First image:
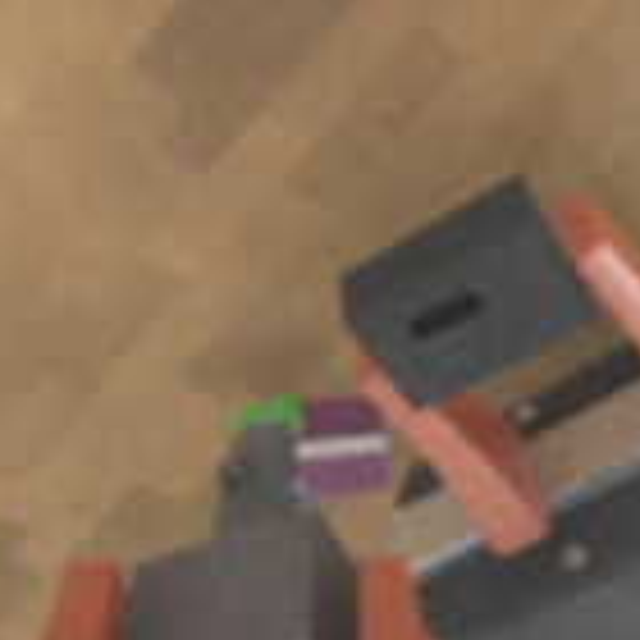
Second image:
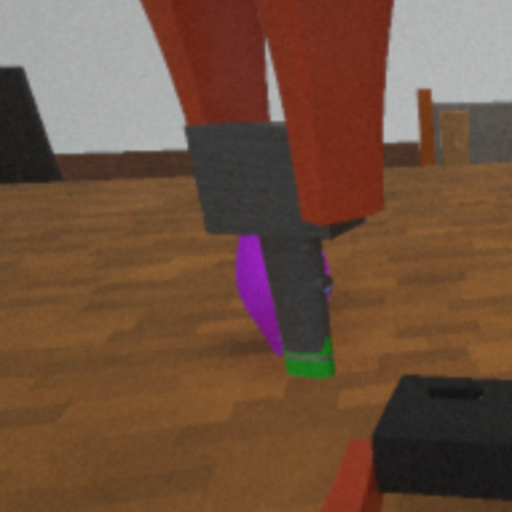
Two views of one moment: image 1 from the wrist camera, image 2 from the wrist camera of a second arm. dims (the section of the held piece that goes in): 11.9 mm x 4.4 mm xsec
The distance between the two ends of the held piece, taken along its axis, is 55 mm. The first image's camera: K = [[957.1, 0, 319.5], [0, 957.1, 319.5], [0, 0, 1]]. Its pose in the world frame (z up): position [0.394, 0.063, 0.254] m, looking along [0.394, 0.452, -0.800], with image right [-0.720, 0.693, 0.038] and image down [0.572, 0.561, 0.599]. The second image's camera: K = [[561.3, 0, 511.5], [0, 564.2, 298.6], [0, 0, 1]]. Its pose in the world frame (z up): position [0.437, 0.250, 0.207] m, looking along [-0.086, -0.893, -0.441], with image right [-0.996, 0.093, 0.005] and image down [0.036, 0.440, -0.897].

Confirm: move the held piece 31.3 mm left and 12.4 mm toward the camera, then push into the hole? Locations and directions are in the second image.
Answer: No. That move goes the wrong way. Tilt the held piece's back end 2.3° toward the camera, pivoting on its tip. Roll it 8.3° counterclockwise, as seen from its back end. Move the held piece 31.3 mm right and 12.4 mm toward the camera. Then push it straight in.
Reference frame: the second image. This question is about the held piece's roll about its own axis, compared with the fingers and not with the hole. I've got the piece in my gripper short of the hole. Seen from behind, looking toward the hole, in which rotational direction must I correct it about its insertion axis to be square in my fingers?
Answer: Clockwise
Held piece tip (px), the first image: x=267, y=413
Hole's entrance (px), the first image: x=444, y=318
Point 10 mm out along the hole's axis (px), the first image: x=452, y=355
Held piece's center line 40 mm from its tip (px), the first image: x=242, y=605
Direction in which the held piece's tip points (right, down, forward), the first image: [0.03, -0.55, 0.83]
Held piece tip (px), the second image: x=311, y=372
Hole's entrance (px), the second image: x=454, y=391
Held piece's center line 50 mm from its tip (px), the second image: x=275, y=149
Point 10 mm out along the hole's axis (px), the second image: x=453, y=351
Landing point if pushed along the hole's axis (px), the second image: x=312, y=380
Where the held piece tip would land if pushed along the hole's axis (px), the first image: x=267, y=405
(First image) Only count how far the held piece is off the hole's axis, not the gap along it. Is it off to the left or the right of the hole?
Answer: left
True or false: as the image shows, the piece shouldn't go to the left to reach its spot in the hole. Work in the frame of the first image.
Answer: True
